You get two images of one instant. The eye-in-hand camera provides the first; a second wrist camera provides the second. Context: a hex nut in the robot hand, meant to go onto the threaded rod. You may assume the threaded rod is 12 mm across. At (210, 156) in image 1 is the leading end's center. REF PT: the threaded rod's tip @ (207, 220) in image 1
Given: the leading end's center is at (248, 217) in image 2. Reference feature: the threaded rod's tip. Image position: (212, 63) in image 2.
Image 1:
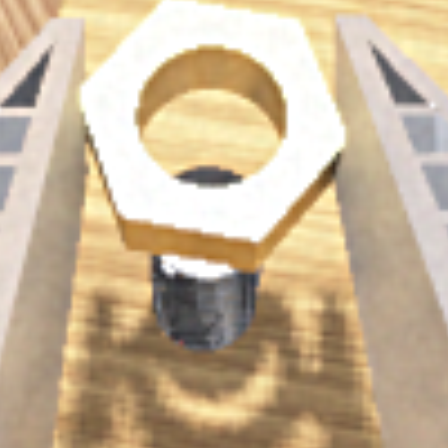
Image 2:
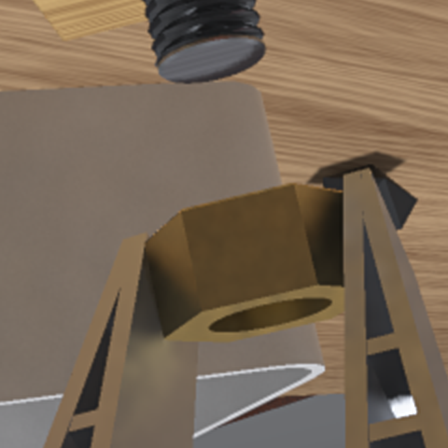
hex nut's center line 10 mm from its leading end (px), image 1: (211, 116)
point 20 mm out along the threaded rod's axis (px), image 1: (209, 152)
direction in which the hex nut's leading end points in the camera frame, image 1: [0.03, 0.41, 0.91]
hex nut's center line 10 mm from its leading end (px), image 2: (269, 313)
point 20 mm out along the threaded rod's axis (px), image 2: (254, 248)
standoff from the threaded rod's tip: 17 mm
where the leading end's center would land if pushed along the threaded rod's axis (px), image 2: (214, 65)
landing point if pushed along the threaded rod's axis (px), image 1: (208, 213)

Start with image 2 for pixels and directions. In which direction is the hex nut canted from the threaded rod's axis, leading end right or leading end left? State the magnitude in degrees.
0.0 degrees

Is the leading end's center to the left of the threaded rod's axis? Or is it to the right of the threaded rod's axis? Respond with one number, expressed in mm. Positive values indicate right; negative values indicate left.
0

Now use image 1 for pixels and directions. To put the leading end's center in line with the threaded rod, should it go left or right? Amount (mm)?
0 mm

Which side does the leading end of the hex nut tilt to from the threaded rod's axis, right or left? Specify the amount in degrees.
0.0 degrees
